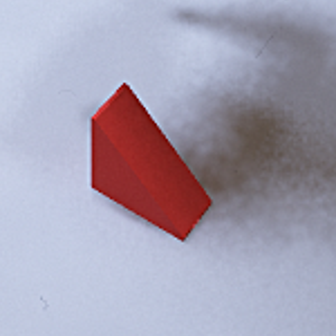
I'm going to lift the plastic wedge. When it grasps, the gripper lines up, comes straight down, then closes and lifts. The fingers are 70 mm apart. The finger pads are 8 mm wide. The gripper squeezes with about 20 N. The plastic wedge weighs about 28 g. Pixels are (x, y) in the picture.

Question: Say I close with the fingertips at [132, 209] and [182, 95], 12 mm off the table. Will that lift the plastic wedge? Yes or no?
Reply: Yes
